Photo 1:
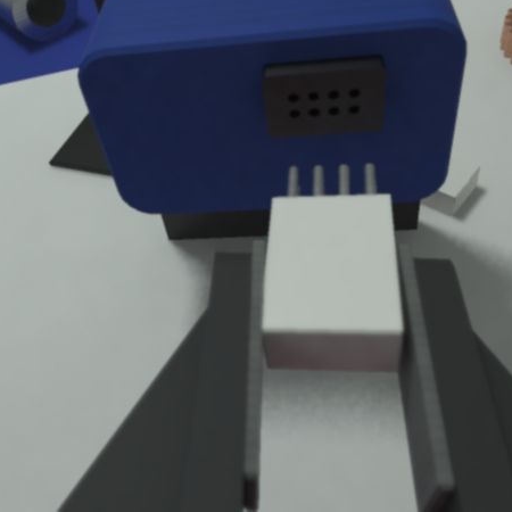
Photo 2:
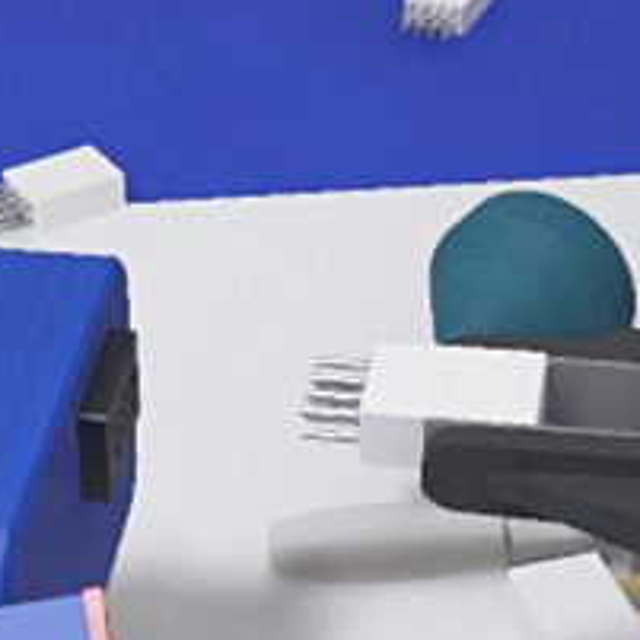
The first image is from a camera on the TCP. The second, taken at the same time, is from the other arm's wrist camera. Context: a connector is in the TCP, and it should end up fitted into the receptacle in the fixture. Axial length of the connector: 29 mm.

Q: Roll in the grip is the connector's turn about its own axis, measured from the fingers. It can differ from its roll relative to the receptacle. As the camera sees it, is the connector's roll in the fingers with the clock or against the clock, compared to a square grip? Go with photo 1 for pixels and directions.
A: against the clock

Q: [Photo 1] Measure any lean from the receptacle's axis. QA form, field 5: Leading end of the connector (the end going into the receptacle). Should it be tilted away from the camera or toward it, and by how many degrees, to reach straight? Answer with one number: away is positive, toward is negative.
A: -3°

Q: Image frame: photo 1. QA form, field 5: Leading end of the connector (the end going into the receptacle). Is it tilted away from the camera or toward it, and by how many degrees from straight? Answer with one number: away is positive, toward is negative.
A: 3°

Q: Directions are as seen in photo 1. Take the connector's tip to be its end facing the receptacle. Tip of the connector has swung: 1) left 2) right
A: 2

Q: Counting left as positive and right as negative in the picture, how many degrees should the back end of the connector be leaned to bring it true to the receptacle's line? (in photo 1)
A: -3°

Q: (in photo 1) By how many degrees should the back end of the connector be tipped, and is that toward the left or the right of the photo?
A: 3°, toward the right.

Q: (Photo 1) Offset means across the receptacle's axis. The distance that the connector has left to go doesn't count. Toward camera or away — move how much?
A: 5 mm away from the camera.

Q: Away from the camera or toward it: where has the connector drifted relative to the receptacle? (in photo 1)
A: Toward it

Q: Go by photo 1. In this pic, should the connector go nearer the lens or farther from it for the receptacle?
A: Farther
